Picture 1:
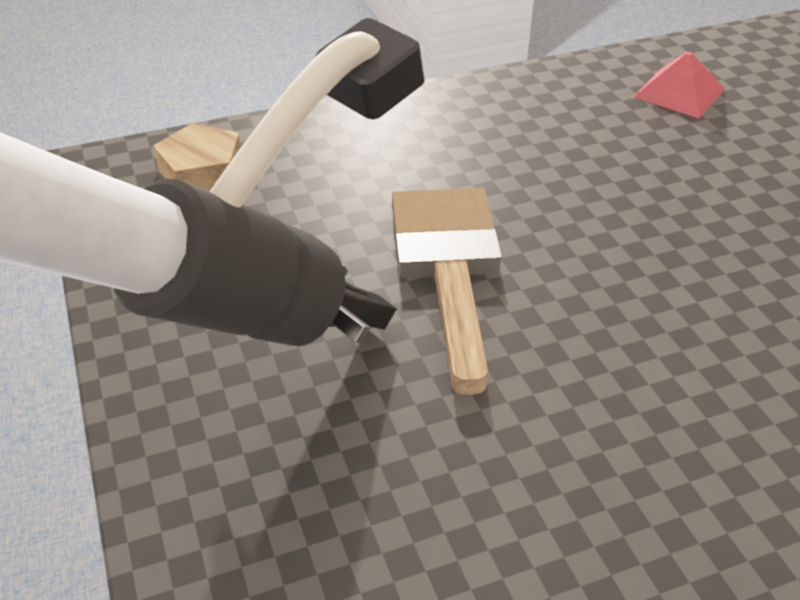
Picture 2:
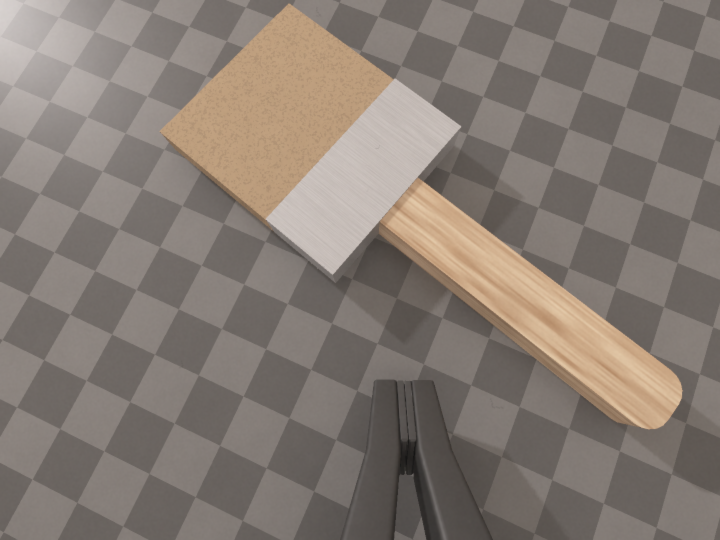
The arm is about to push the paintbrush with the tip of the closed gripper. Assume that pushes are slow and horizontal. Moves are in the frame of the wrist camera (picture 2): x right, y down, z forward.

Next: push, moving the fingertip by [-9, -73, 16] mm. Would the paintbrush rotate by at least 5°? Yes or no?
No
